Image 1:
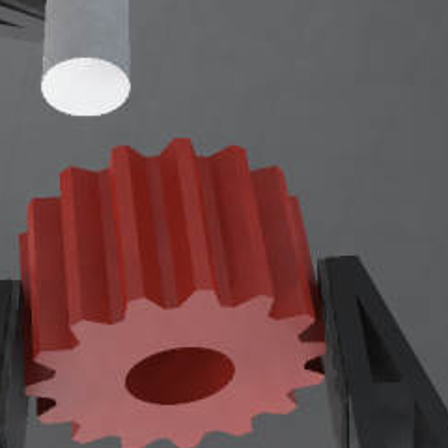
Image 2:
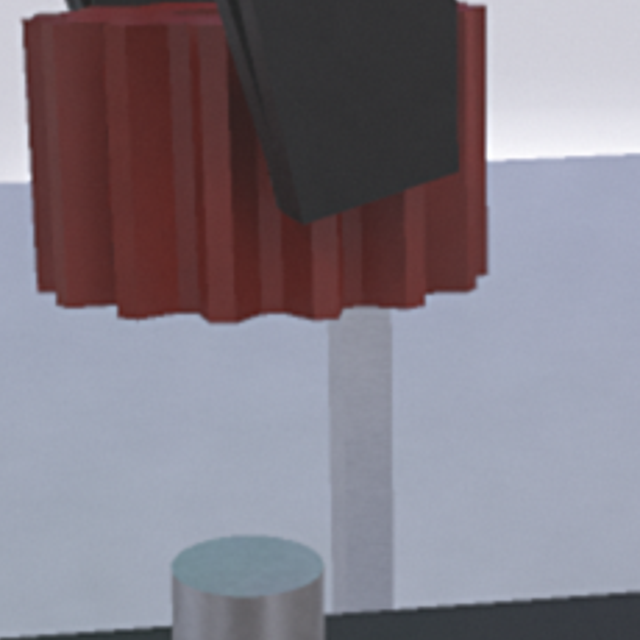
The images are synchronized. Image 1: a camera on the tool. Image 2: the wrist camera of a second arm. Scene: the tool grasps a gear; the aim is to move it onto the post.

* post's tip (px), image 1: (85, 87)
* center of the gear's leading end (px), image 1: (160, 227)
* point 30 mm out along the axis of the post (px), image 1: (80, 331)
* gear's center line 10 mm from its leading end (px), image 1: (171, 312)
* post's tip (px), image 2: (247, 564)
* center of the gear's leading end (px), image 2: (262, 277)
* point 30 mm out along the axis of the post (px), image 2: (242, 86)
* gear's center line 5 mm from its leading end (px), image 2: (260, 200)
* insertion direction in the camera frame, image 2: [0.00, 0.96, 0.29]
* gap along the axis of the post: 16.2 mm
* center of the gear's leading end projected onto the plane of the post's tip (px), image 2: (264, 513)
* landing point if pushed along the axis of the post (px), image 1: (157, 106)
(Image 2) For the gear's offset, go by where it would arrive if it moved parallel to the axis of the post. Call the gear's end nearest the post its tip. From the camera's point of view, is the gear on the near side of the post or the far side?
The far side.
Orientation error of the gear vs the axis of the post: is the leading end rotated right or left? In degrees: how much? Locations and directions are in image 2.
1° right
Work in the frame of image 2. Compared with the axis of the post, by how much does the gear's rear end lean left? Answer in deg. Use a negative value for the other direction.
1
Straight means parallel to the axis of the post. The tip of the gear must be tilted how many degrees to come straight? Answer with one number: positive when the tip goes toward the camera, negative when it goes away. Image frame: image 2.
-5°
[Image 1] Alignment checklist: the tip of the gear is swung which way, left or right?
left
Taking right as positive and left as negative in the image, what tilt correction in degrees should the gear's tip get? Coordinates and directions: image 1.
5°
